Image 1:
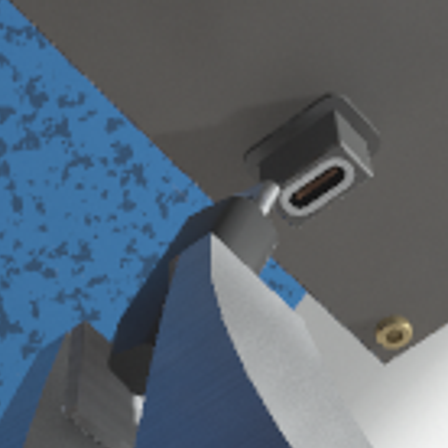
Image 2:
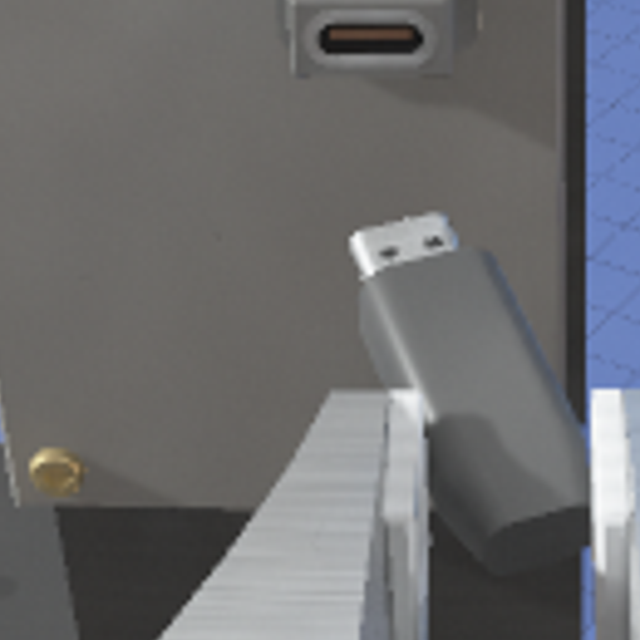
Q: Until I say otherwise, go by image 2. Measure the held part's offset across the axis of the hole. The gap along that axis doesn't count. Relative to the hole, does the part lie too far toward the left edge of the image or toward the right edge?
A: It lies too far toward the right edge.

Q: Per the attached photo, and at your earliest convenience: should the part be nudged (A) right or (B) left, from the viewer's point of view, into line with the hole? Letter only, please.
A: B

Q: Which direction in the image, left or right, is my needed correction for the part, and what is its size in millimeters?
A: Left, 4.0 mm

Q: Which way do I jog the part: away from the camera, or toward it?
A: toward

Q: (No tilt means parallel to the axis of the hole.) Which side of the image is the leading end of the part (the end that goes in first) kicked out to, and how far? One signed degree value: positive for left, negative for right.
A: 22°

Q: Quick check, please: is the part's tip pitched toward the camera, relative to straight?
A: Yes
